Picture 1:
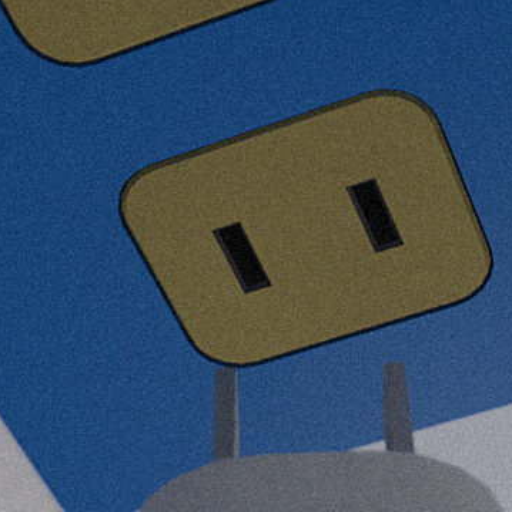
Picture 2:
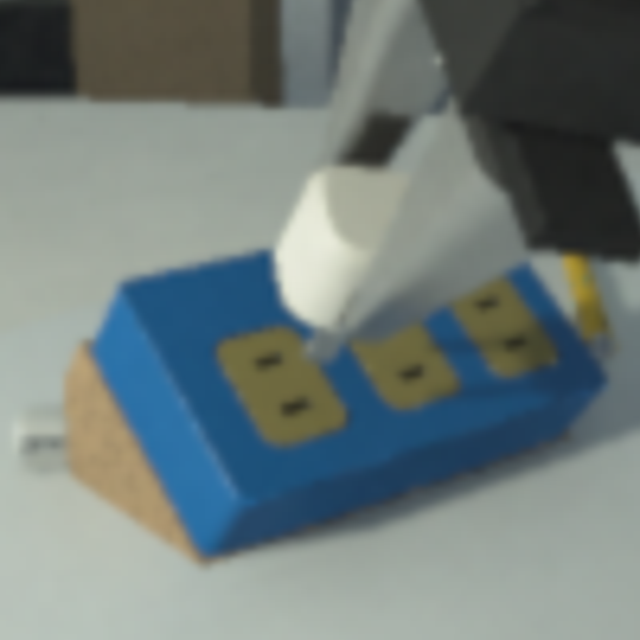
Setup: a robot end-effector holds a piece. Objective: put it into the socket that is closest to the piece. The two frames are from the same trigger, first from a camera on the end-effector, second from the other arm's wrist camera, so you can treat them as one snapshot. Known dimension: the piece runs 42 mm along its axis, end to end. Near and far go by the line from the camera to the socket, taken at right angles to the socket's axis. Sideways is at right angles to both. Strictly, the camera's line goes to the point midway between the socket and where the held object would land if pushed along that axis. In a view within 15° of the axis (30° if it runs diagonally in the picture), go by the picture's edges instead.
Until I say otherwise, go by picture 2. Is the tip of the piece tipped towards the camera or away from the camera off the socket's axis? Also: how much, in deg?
away, 4.6°
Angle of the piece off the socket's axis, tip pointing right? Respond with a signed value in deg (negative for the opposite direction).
+1.3
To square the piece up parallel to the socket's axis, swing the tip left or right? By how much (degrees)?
left, 1.3°
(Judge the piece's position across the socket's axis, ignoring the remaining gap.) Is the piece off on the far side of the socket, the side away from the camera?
No
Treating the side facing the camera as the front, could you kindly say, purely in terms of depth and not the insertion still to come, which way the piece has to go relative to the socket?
Toward the back
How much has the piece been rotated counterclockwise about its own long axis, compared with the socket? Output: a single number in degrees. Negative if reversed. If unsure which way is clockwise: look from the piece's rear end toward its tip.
-20.9
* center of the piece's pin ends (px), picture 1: [310, 391]
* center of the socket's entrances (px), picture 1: [308, 237]
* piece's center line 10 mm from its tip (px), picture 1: [314, 490]
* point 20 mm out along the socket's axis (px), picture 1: [301, 384]
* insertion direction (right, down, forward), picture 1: [0.00, -0.52, 0.85]
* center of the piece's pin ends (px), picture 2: [312, 333]
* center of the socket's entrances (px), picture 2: [282, 383]
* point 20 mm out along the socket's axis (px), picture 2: [316, 330]
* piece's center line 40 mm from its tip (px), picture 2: [379, 216]
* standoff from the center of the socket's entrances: 19.7 mm
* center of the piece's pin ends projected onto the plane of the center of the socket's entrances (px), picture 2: [278, 385]
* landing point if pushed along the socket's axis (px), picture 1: [315, 247]
